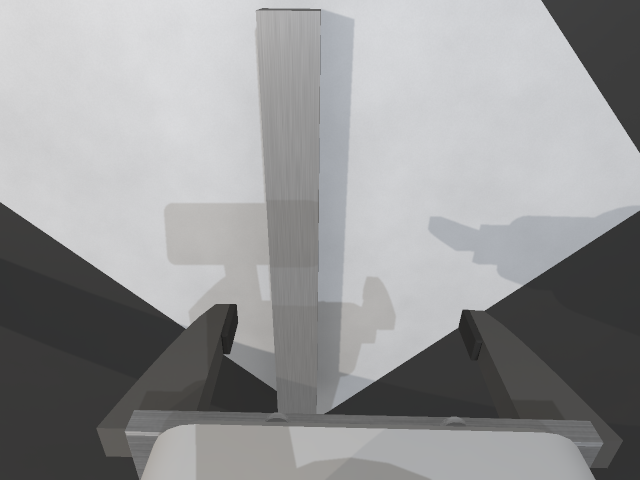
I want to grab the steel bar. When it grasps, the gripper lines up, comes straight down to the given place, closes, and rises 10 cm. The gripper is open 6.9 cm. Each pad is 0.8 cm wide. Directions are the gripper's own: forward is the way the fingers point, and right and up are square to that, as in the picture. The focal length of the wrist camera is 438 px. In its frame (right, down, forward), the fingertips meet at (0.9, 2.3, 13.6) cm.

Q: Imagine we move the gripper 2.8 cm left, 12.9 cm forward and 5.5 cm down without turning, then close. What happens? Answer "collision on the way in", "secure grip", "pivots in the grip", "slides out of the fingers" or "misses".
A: secure grip

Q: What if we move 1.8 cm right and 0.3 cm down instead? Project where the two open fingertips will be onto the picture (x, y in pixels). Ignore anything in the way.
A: (296, 320) and (516, 326)

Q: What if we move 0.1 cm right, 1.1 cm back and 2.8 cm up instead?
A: (225, 254) and (492, 260)

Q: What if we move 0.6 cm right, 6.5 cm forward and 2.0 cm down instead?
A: (277, 256) and (426, 260)

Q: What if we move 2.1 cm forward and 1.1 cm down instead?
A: (249, 299) and (439, 304)
